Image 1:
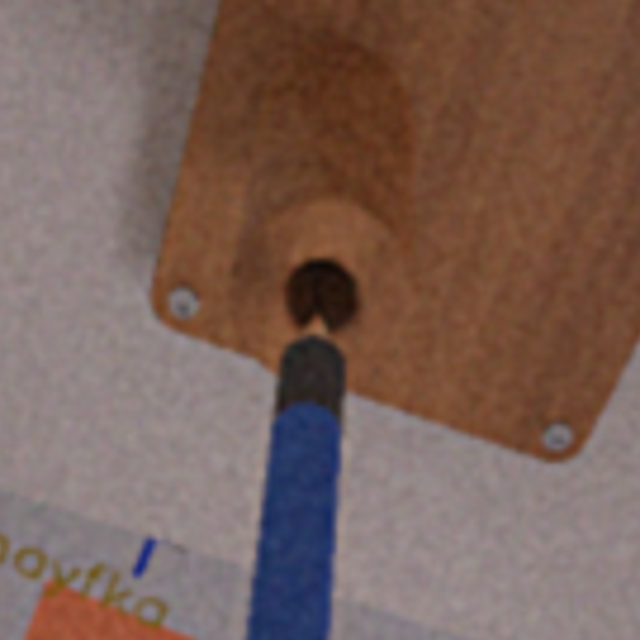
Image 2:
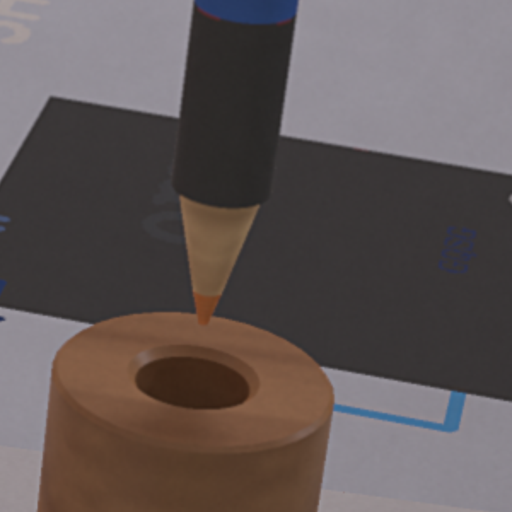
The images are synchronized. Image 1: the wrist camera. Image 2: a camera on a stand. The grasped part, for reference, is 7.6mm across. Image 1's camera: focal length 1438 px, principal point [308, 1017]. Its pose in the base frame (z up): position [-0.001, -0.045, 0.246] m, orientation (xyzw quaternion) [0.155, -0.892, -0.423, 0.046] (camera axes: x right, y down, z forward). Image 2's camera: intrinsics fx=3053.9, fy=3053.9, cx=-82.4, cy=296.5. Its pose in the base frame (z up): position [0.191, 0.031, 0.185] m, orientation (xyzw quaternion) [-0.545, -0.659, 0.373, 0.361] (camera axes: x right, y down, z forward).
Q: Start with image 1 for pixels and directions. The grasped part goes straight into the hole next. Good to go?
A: Yes. It's lined up and straight, so guide it straight in.
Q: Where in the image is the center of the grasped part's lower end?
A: [317, 320]
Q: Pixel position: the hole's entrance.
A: [320, 299]
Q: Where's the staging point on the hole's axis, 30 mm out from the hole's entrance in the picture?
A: [308, 429]
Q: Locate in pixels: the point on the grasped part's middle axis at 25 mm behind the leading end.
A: [306, 431]
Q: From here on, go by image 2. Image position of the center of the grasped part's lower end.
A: [203, 322]
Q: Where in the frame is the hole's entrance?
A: [193, 376]
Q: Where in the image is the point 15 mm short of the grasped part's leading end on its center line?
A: [226, 146]
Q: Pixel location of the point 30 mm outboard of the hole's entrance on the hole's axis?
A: [239, 20]
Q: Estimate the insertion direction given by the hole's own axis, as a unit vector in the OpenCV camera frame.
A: [-0.07, 0.88, 0.46]
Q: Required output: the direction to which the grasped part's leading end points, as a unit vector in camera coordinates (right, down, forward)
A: [-0.07, 0.89, 0.46]
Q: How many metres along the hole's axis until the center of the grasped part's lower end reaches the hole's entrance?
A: 0.005 m
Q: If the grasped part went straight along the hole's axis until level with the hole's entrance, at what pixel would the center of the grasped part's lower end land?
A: [196, 378]
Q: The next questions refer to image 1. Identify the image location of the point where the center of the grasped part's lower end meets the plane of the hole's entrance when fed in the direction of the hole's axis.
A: [318, 301]
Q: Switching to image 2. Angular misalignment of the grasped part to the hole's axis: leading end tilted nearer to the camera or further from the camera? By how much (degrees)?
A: 0°
